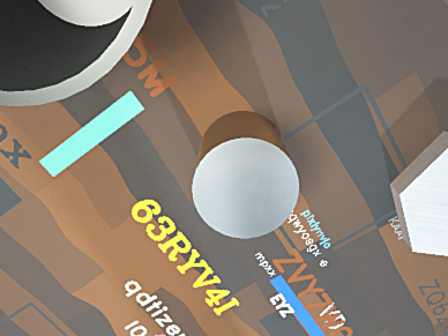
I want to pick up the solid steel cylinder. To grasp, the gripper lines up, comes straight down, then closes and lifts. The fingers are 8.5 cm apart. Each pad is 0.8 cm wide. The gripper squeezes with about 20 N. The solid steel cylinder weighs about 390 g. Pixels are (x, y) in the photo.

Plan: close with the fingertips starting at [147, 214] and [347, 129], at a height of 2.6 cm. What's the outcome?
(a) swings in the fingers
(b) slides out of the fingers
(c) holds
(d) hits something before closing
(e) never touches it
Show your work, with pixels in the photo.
Way in: clear.
The fingers overlap it by 1.8 cm from their tips.
Width at the pads: 3.7 cm
Once gripped, the pads press on it head-on.
Weight: about 390 g
Center of mass: [243, 170], 0.0 cm horizontally from the middle of where it's gripped
The pads can hold that.
Answer: c
